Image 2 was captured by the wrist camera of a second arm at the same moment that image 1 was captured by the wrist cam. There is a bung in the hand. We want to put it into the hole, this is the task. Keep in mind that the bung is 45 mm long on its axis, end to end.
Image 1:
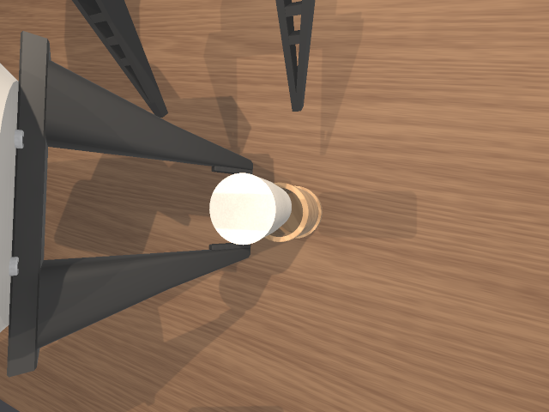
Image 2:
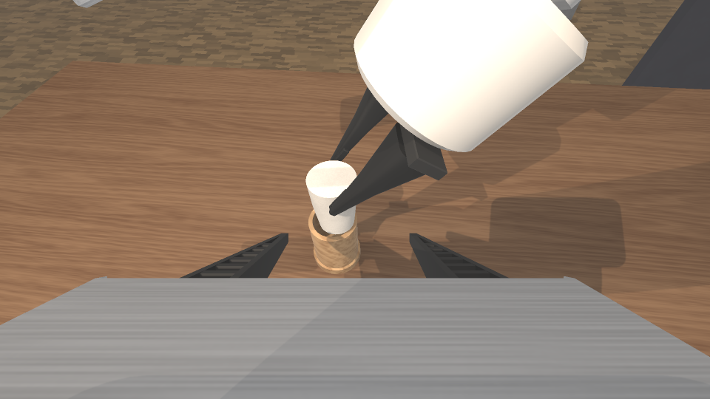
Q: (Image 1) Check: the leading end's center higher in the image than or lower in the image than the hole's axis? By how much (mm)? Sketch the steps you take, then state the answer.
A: Leading end at [271, 206], hole at [278, 212]
Gap along the axis ≈ 4.5 mm
Pushed straight in, it lands at [273, 207]
Its miss has a component of 5.1 px up in the image
Scale that way ≈ 1.6 px/mm
Offset = 5.1 / 1.6 = 3.2 mm
Answer: Higher, 3.2 mm
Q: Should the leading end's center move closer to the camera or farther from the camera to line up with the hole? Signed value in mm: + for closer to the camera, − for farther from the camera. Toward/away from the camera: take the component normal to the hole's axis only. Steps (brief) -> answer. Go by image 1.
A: Image 1: leading end at [271, 206], hole at [278, 212]
Image 2: leading end at [337, 219], hole at [332, 219]
Let g be the gap along the axis, d the offset away from image 1's camera, and s the offset downward in image 1
s ≈ -3.2 mm
In image 1 it looks 4.6 mm out along the axis: 0.28 g + 0.96 d + 0.03 s = 4.6
In image 2 it looks -0.4 mm out along the axis: 0.56 g - 0.1 d + 0.83 s = -0.4
Solving: g = 4.7 mm, d = 3.5 mm
Answer: 3.5
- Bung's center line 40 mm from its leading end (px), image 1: [245, 208]
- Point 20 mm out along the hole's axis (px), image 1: [268, 212]
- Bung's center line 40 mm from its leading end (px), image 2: [332, 183]
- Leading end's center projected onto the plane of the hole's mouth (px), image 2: [337, 223]
